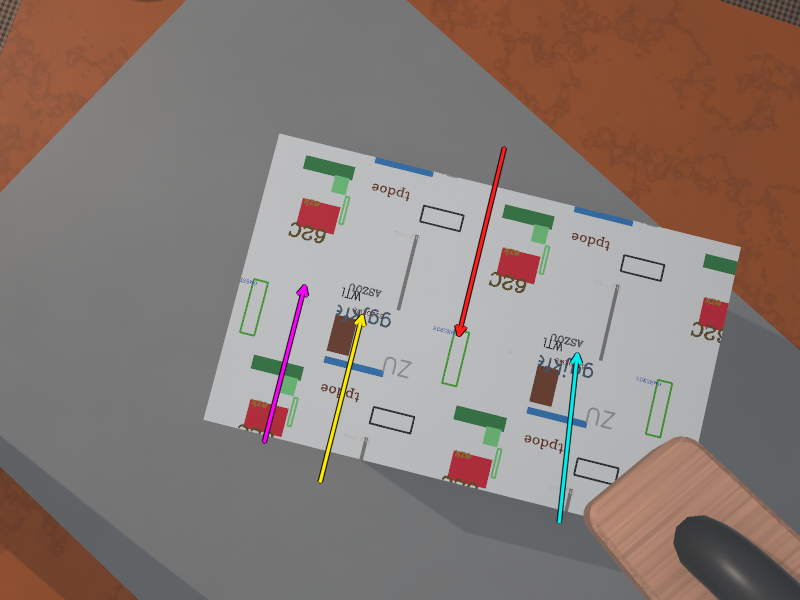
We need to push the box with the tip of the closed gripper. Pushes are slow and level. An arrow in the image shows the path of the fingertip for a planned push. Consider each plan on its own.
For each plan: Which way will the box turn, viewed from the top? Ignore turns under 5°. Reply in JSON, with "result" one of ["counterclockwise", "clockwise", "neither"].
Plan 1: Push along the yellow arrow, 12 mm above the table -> {"result": "clockwise"}
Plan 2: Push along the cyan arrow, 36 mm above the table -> {"result": "counterclockwise"}
